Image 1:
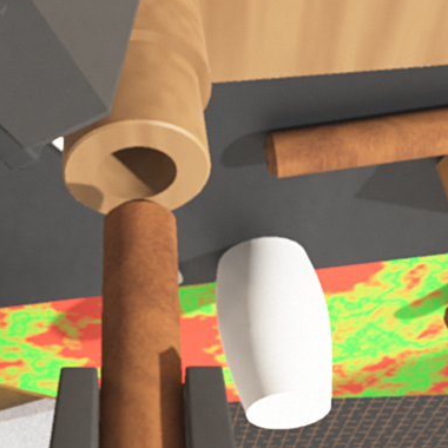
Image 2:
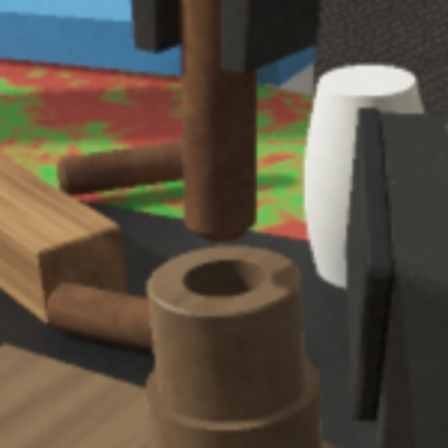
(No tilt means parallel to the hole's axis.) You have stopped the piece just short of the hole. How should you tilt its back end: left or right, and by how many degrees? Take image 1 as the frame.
Right, 3°
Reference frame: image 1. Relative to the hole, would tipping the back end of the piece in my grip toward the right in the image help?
Yes
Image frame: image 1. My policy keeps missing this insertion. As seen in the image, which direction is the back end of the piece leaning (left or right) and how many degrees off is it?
Left, 3 degrees
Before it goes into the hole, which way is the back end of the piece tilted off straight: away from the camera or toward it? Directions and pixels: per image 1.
The back end is tilted 2° away from the camera.
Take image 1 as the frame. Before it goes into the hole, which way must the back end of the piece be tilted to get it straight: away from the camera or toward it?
The back end must be tilted 2° toward the camera.
